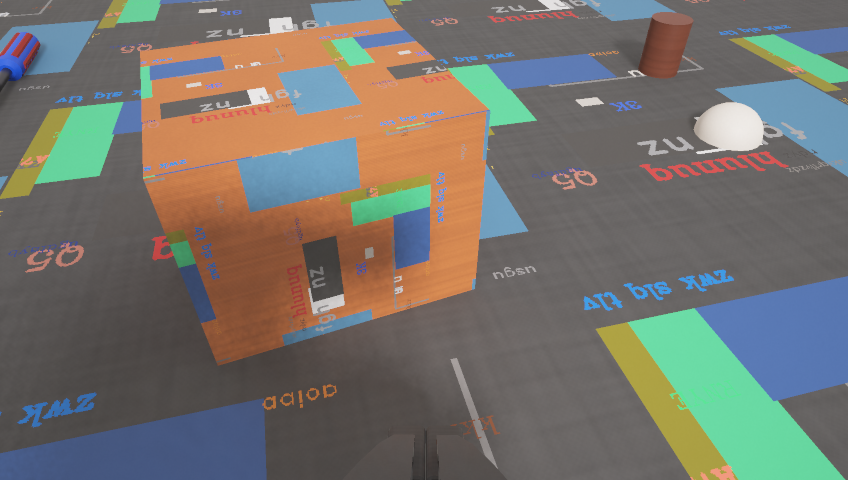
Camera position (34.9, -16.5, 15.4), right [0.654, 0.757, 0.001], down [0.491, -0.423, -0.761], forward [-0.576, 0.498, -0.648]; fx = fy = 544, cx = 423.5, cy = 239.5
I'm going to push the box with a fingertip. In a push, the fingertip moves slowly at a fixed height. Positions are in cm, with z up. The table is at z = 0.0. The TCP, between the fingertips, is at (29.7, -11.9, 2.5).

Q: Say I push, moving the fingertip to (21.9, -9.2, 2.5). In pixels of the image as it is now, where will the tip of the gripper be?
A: (338, 249)

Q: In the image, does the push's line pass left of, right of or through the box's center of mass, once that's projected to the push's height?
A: Through it

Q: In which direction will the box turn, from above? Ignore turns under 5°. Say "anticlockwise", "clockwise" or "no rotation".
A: no rotation

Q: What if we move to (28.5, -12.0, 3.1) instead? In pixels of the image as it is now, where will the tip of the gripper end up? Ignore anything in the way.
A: (392, 413)

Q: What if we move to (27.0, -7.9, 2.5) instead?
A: (467, 312)
